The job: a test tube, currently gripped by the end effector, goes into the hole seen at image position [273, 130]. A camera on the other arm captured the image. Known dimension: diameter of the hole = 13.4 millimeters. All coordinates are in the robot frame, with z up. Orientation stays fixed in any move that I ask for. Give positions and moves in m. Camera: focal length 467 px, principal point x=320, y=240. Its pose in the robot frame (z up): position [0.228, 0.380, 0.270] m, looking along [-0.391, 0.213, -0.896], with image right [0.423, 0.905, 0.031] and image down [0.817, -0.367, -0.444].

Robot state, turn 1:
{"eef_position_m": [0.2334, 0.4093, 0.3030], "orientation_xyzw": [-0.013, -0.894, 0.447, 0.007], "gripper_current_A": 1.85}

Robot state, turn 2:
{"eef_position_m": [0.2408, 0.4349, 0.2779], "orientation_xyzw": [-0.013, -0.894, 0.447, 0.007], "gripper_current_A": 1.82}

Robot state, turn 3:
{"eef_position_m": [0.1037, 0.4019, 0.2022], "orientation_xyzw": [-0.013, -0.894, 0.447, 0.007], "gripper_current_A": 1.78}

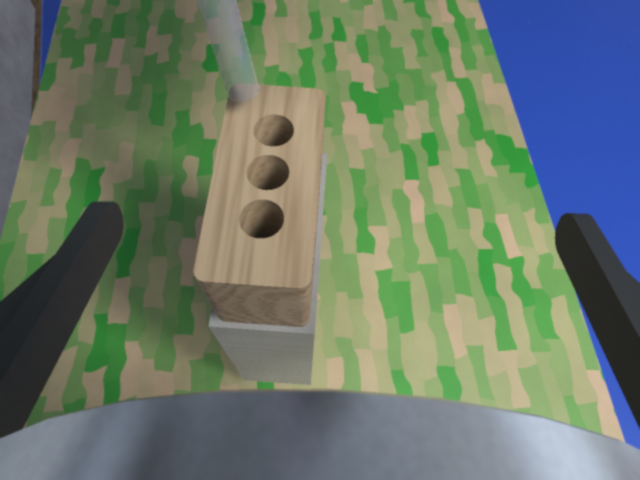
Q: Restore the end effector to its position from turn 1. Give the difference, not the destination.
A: [0.1297, 0.0074, 0.1008]
